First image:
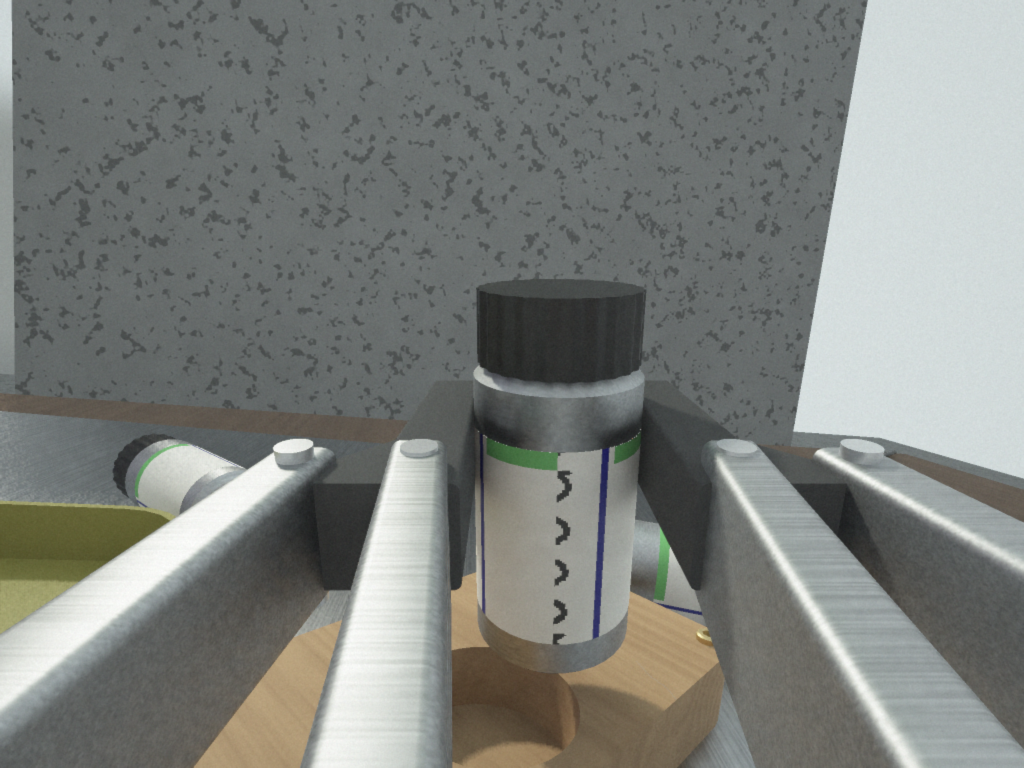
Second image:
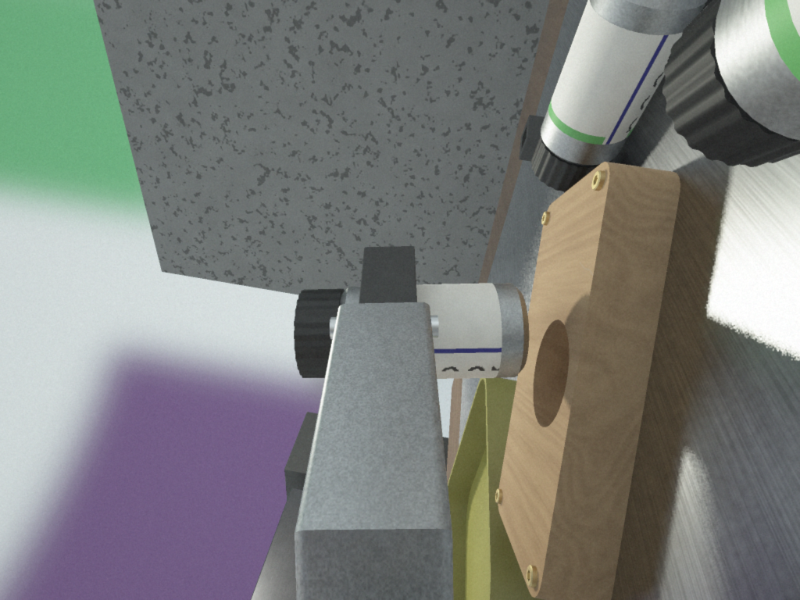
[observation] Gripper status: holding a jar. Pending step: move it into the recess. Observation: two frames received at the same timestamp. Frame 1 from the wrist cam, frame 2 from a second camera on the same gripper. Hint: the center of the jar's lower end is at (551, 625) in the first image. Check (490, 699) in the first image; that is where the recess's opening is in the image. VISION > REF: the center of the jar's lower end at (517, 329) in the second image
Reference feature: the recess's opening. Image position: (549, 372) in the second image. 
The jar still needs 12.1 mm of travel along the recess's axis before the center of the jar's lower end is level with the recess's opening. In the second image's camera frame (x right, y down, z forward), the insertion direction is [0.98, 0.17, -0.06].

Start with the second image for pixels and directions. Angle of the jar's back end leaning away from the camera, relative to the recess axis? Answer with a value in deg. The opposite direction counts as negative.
-1
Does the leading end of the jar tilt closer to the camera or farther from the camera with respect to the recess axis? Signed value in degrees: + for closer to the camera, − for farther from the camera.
-1
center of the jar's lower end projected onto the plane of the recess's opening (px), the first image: (544, 683)
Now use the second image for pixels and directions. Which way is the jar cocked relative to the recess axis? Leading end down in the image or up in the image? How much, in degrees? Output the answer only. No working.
11 deg up
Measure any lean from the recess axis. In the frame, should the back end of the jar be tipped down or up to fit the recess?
up
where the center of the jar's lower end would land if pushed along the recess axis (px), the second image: (558, 336)
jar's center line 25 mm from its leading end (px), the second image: (434, 331)
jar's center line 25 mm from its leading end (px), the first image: (554, 508)
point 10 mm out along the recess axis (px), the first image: (496, 648)
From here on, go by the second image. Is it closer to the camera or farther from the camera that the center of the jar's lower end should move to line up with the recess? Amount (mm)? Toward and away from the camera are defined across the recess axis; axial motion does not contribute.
3.9 mm farther
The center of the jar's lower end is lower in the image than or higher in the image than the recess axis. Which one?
higher
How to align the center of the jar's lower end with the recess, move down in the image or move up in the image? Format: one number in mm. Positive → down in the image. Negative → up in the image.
11.2
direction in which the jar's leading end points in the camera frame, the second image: [1.00, -0.02, -0.02]
